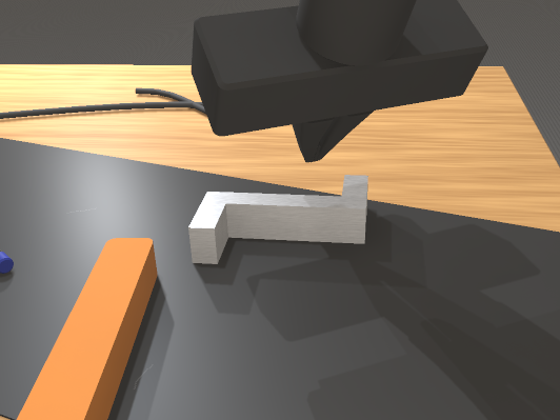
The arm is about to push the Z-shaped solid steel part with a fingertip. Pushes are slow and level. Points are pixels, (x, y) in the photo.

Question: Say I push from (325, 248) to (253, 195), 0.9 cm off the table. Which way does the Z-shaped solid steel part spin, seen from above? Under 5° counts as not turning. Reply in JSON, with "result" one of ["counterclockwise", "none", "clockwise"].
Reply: {"result": "counterclockwise"}
